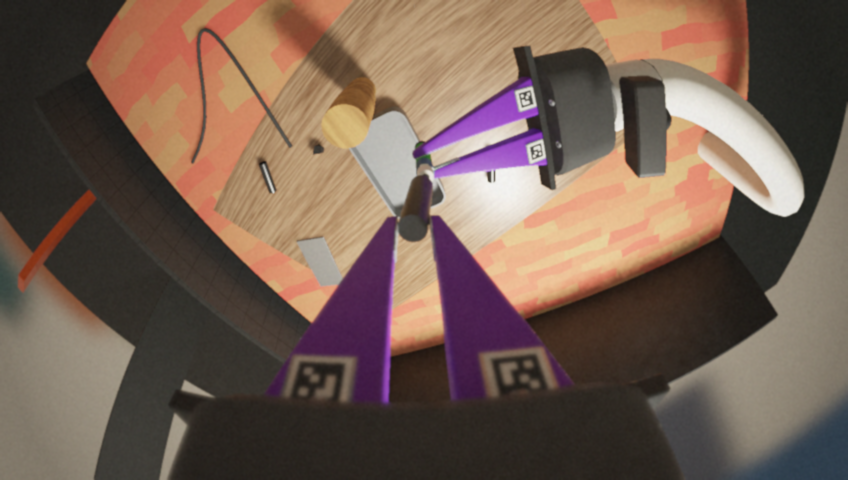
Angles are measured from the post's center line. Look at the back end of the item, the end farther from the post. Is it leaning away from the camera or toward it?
Toward it
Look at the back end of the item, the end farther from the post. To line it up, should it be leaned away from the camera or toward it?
Away
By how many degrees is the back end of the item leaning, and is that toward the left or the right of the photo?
6°, toward the left.
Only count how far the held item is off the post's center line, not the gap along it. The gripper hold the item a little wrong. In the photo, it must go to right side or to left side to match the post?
Right side
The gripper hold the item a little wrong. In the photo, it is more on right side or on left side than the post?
Left side
